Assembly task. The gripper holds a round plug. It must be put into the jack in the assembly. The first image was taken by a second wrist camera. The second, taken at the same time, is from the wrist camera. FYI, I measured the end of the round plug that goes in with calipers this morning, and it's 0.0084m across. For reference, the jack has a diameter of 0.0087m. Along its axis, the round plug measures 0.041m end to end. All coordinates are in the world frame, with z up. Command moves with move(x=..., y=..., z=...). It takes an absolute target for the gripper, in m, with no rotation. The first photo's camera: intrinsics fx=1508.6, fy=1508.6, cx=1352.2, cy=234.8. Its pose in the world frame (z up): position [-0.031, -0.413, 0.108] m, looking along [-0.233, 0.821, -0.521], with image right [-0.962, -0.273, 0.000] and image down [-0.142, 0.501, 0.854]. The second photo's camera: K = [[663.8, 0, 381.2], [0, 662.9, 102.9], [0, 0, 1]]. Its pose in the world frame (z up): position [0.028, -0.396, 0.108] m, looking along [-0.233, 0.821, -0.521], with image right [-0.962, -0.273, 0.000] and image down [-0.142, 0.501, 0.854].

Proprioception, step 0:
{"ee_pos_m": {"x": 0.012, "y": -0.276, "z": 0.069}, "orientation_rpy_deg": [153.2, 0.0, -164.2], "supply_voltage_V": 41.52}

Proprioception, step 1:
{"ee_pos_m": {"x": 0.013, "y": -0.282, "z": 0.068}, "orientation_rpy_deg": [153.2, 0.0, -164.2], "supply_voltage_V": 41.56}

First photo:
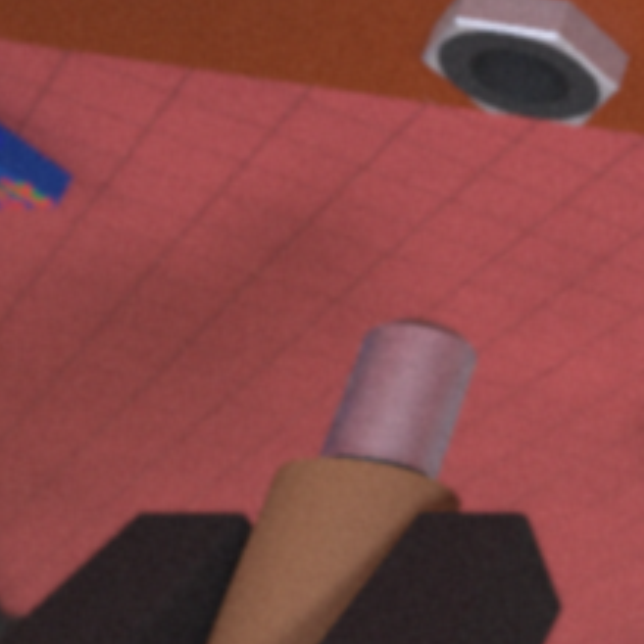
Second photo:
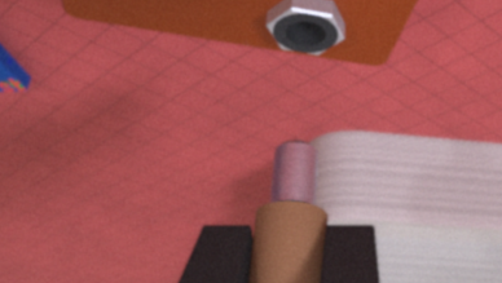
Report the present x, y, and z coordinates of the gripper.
{"x": 0.013, "y": -0.282, "z": 0.068}
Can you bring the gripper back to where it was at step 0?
move(x=0.012, y=-0.276, z=0.069)
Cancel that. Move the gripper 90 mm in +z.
move(x=0.013, y=-0.282, z=0.158)
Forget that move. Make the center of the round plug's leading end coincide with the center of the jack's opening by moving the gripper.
move(x=0.013, y=-0.282, z=0.041)
